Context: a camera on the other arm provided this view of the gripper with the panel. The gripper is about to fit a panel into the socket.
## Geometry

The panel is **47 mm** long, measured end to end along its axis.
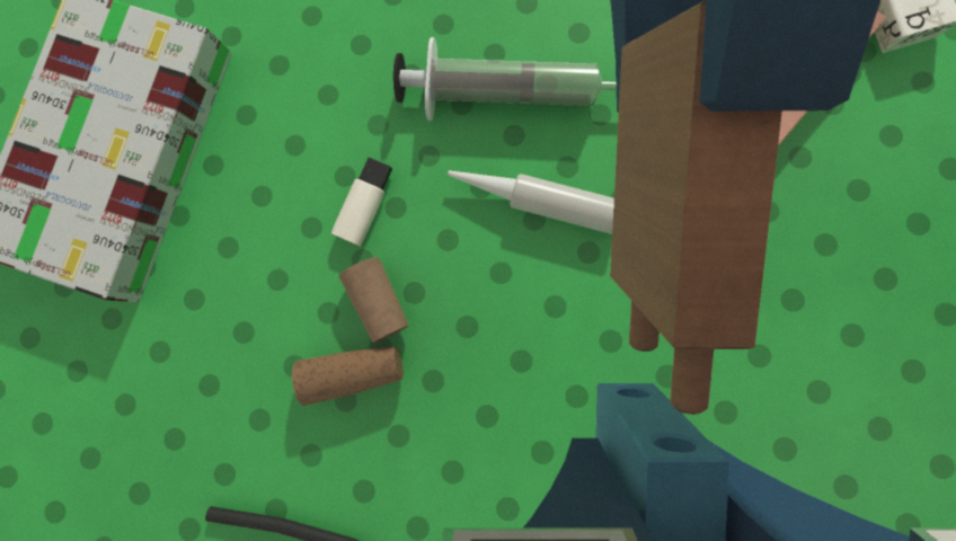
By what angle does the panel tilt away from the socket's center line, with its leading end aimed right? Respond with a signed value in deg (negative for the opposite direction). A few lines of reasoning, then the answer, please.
Leading end at [663, 374]
30 mm back along its center line: [679, 165]
If it were straight, that would be at [671, 164]
The difference has a component of 7.9 px right
At about 7.73 px/mm, that's 7.9 / 7.73 = 1.0 mm
Its rear end leans asin(1.0 / 30) = 2° that way, so its leading end points left
Answer: -2

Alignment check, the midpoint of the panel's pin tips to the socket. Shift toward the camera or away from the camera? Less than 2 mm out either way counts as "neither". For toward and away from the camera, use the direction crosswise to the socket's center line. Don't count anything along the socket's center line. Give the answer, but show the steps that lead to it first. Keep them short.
Leading end at [663, 374], socket at [651, 413]
Gap along the axis ≈ 7.1 mm
Pushed straight in, it lands at [661, 421]
Its miss has a component of 6.4 px toward the camera
Scale that way ≈ 2.33 px/mm
Offset = 6.4 / 2.33 = 2.7 mm
Answer: Away

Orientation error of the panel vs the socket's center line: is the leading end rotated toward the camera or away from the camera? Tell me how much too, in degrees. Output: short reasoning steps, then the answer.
If it were straight, the panel would be seen about 74° from end-on
It's seen about 67° from end-on
Its rear end leans 74 - 67 = 7° toward the camera, so its leading end points away from the camera
Answer: Away, 7°

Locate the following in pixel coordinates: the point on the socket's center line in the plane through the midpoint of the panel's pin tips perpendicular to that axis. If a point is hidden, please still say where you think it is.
[653, 368]
